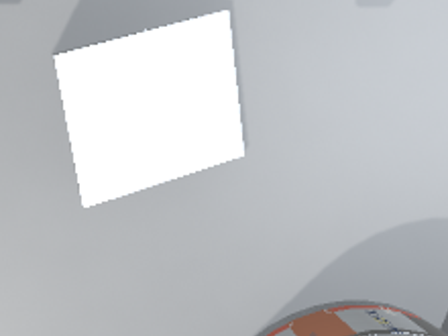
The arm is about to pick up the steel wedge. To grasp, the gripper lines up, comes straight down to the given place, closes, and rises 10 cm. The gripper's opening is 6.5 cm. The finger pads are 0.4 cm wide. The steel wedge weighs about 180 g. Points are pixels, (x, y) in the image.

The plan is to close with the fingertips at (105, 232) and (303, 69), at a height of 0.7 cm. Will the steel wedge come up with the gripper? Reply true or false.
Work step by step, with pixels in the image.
Way in: clear.
The fingers overlap it by 0.6 cm from their tips.
They meet a corner or a slope.
That's too steep for friction to hold.
Answer: false
